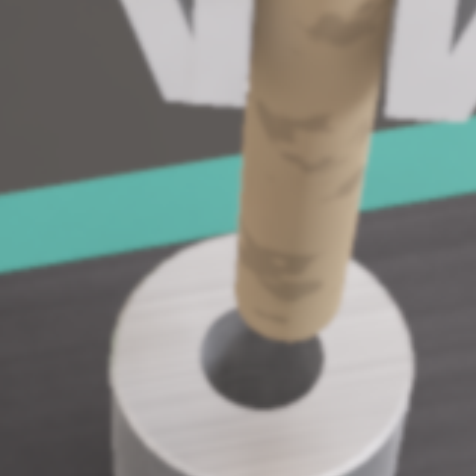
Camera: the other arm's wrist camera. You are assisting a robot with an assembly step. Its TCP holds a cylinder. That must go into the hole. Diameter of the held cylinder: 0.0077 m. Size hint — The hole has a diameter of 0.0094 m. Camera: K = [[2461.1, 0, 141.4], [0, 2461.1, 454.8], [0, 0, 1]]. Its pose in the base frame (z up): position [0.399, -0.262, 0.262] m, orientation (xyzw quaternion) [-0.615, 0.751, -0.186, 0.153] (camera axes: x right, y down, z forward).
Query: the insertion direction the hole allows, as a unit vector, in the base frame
[0.00, 0.00, -1.00]
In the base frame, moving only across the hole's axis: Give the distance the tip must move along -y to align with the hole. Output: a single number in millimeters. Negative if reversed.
-1.2
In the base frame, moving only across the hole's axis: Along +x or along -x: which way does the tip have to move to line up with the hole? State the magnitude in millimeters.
+x, 1.0 mm
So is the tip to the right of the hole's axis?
yes
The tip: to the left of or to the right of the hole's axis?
right
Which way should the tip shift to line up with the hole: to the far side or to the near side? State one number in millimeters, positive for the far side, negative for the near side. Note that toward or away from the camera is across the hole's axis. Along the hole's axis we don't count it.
0.6
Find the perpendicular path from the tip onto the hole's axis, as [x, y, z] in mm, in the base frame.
[1.0, 1.2, 0.0]
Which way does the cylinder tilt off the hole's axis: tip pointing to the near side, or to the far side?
far side
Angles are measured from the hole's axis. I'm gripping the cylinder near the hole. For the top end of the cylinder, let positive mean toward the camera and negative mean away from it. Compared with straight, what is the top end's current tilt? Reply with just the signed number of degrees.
8
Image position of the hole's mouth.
(262, 356)
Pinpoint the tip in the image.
(288, 290)
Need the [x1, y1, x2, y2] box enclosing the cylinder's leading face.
[234, 240, 342, 340]
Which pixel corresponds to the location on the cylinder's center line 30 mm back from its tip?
(312, 87)
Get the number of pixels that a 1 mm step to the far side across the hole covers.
11.6
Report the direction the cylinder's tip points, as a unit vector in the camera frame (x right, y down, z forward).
[0.01, 0.34, 0.94]
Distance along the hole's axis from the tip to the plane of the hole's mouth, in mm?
10.5 mm
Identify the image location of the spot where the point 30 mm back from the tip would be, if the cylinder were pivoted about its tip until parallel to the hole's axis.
(314, 27)
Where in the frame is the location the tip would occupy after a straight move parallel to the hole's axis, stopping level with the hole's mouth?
(281, 364)
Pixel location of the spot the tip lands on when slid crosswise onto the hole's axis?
(268, 281)
